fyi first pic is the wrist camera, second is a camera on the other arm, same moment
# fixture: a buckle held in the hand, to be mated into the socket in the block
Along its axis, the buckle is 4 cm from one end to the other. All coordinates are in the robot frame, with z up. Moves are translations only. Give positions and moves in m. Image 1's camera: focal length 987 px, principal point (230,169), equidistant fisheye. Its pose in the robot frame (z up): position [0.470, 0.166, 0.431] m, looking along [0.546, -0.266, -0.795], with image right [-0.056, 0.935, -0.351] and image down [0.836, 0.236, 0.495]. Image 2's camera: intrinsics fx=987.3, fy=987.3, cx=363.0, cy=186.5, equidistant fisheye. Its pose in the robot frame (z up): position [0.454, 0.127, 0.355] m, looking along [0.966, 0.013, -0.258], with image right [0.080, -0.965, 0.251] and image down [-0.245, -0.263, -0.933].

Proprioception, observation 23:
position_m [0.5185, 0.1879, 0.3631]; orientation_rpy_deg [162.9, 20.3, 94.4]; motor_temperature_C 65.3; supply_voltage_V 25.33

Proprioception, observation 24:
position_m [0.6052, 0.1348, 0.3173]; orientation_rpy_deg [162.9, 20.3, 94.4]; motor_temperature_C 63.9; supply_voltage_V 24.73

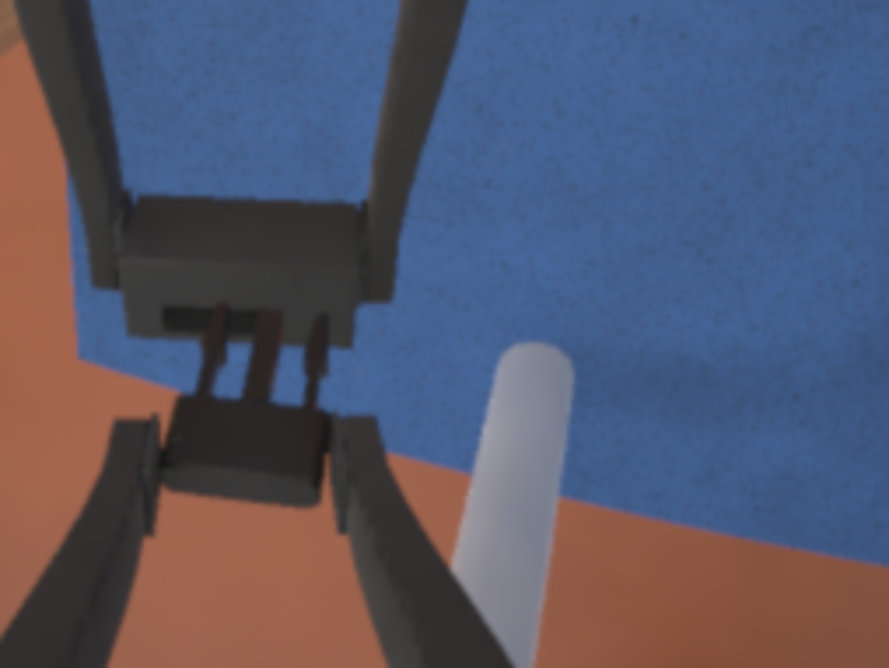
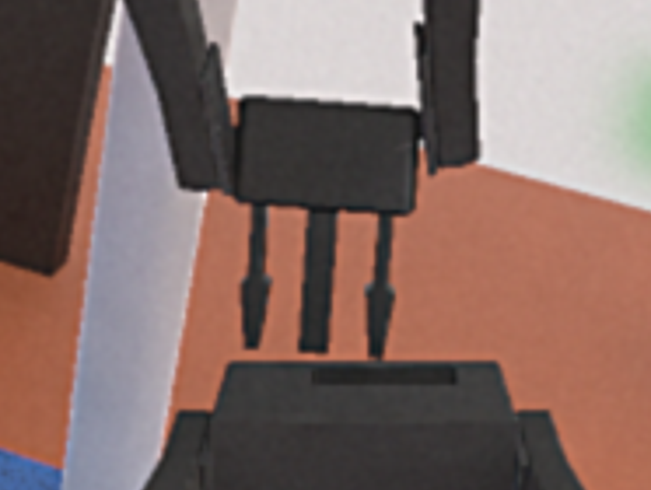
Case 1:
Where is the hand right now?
[0.6052, 0.1348, 0.3173]
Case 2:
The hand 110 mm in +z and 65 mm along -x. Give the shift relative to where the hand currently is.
[-0.0650, 0.0000, 0.1100]
